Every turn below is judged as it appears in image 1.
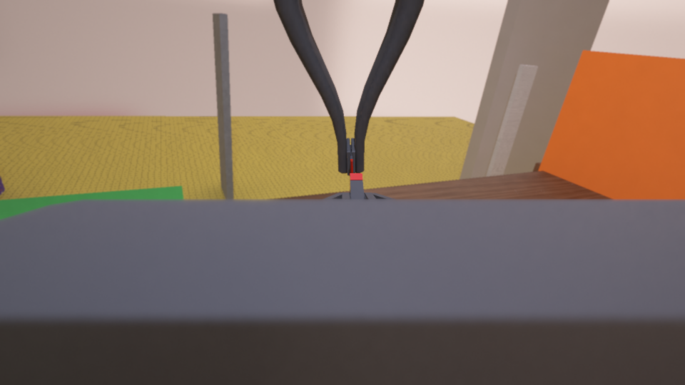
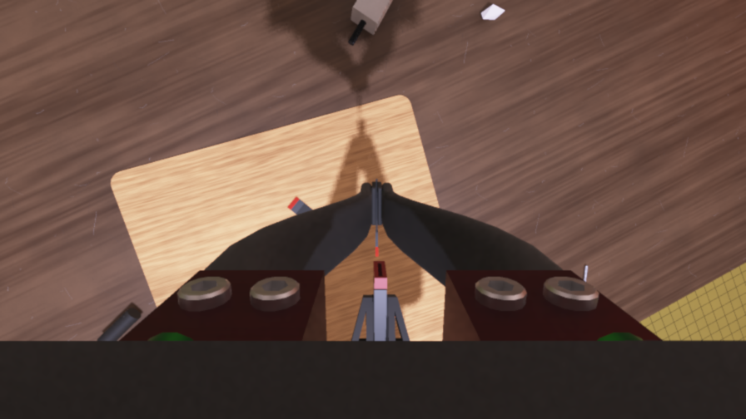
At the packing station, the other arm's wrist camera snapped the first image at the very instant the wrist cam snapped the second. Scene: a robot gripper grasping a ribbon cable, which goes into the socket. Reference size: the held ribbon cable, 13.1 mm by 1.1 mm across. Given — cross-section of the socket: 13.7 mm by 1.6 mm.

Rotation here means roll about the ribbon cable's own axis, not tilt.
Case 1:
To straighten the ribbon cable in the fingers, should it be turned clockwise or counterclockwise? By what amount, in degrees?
0°
